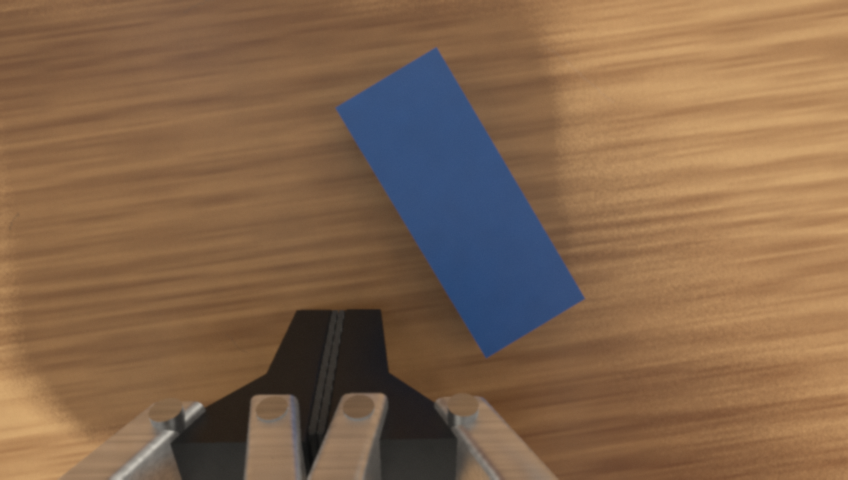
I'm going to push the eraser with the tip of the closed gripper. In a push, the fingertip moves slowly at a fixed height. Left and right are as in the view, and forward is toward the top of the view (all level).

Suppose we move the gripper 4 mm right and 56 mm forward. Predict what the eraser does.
It slides, and turns clockwise by about 25° (seen from above).

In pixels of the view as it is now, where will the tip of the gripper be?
[361, 41]
